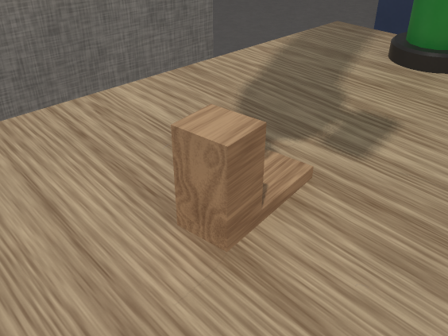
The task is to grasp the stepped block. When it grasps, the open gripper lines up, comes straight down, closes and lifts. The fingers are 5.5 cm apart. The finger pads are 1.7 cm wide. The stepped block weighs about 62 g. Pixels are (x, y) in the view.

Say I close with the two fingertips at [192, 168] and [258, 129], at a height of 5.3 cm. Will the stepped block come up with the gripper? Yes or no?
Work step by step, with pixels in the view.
Way in: clear.
The fingers overlap it by 1.3 cm from their tips.
Width at the pads: 3.3 cm
Once gripped, the pads press on it head-on.
Weight: about 62 g
Center of mass: [229, 178], 1.1 cm horizontally from the middle of where it's gripped
The pads can hold that.
Answer: Yes
